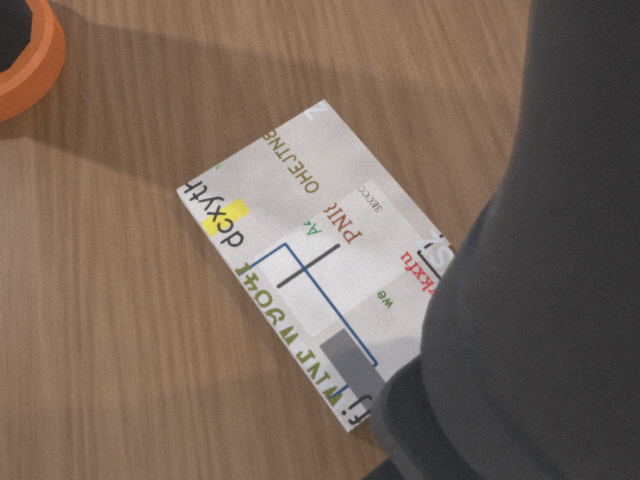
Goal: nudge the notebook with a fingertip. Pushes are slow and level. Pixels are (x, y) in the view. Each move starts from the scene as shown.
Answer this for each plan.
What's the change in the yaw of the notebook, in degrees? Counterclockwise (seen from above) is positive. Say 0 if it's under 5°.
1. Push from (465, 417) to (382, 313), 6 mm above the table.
0
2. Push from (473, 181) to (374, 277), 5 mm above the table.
-15
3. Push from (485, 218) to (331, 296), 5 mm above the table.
-21
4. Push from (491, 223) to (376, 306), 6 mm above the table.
-25
